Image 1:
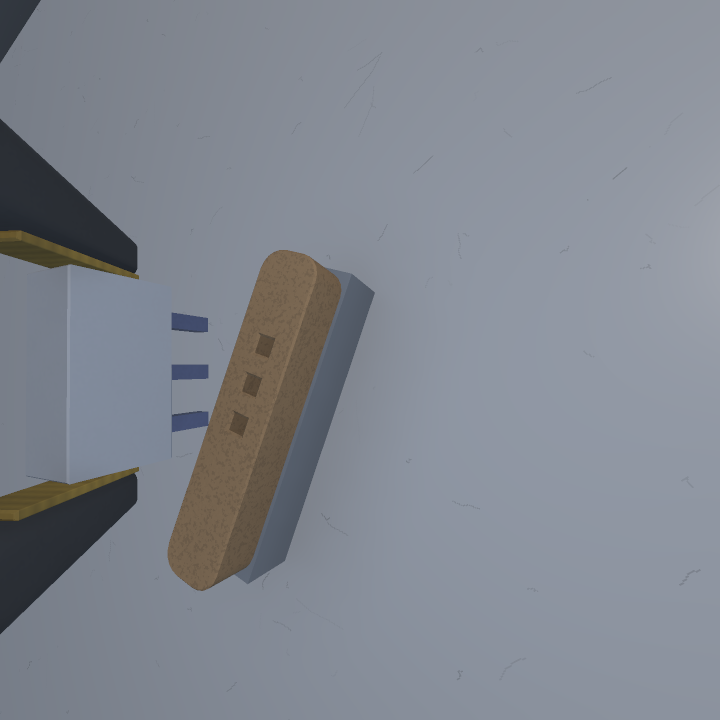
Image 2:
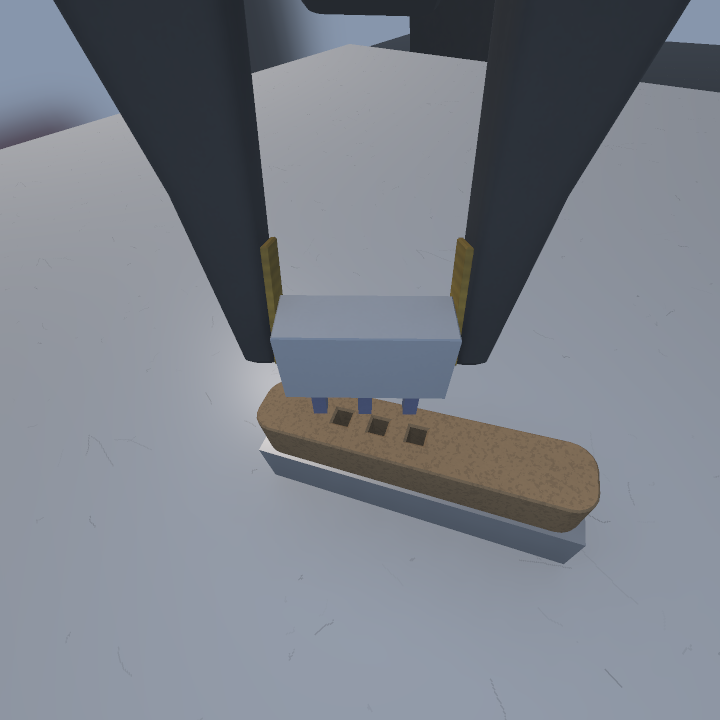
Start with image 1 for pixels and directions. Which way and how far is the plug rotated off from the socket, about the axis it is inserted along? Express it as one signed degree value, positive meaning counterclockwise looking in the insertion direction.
+18°
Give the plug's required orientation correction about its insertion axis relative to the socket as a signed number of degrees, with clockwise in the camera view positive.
18°
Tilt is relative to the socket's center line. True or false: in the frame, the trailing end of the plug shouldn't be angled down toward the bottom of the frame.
True
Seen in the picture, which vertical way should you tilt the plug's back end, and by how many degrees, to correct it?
Up, 6°
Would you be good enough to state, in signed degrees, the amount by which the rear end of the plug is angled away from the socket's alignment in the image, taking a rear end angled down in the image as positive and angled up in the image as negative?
+6°
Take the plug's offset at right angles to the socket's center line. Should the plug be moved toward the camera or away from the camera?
toward the camera
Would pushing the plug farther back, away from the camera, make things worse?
Yes
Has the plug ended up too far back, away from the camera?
Yes
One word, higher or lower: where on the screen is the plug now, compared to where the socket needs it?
higher
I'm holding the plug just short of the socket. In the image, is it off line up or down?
up
